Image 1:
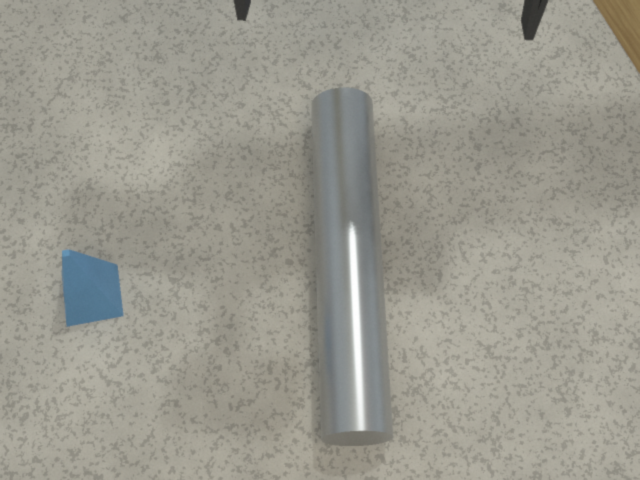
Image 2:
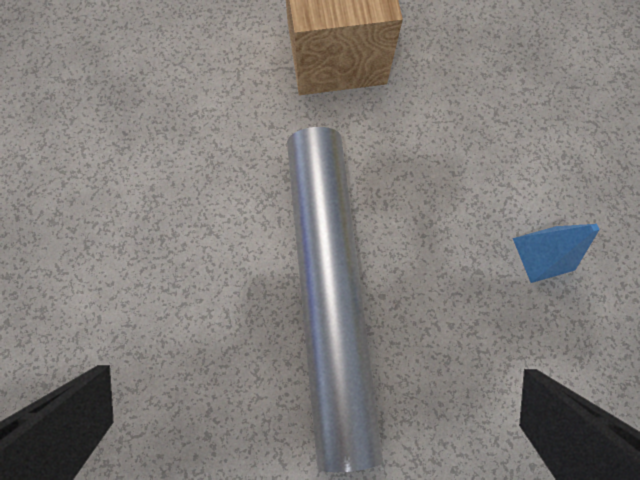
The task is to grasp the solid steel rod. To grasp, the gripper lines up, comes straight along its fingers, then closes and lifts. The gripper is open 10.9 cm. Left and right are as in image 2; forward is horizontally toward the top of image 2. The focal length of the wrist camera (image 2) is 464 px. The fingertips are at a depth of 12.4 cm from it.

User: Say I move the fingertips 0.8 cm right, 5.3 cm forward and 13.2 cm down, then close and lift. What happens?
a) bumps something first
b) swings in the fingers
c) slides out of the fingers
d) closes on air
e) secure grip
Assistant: e
